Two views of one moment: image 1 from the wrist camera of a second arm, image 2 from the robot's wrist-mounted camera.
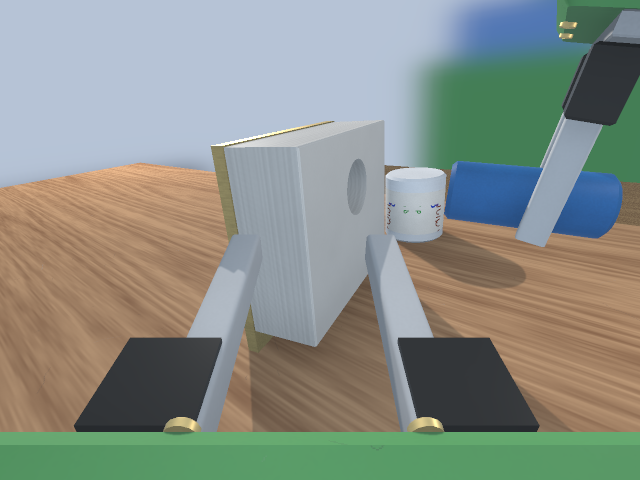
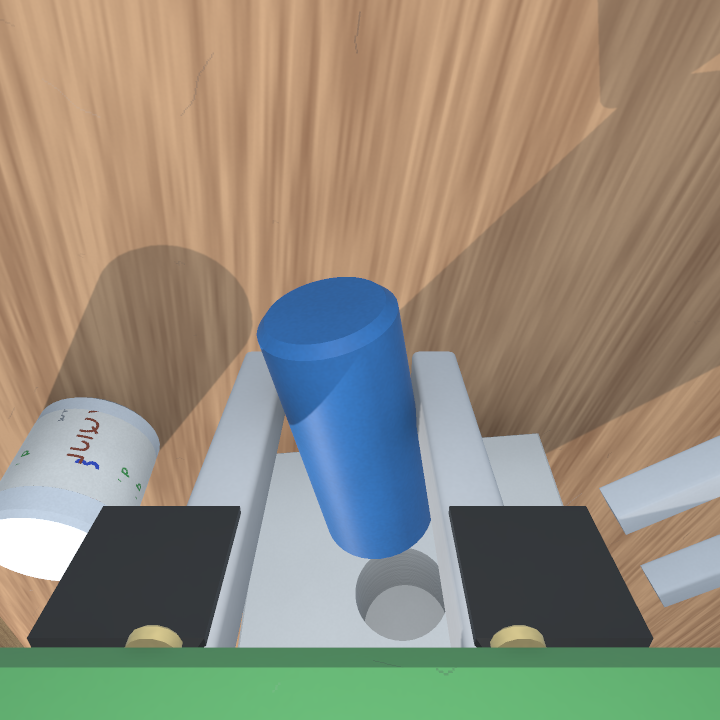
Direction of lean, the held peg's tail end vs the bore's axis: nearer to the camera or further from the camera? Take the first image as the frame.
Further

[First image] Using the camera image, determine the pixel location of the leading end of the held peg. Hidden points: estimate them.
(448, 189)

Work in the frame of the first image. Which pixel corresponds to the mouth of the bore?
(357, 187)

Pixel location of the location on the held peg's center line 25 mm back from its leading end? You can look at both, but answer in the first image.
(505, 196)

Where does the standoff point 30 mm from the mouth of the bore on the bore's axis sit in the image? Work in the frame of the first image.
(415, 189)

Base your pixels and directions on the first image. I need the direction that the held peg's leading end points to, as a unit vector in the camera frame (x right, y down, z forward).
[-0.93, -0.16, 0.32]

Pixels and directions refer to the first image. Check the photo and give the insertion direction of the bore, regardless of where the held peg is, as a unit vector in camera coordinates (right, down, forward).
[-0.90, -0.11, 0.43]

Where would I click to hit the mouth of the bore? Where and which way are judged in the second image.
(401, 591)

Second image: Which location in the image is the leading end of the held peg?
(380, 515)

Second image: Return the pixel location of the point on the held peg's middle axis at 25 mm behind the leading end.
(362, 449)

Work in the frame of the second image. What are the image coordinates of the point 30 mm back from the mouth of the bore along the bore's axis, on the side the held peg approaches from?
(395, 543)

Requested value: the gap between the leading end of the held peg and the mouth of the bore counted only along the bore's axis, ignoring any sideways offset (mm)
44.9

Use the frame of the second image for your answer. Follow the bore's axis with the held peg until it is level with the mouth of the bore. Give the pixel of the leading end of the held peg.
(391, 591)

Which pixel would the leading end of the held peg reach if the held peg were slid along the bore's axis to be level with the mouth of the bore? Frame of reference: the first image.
(359, 185)
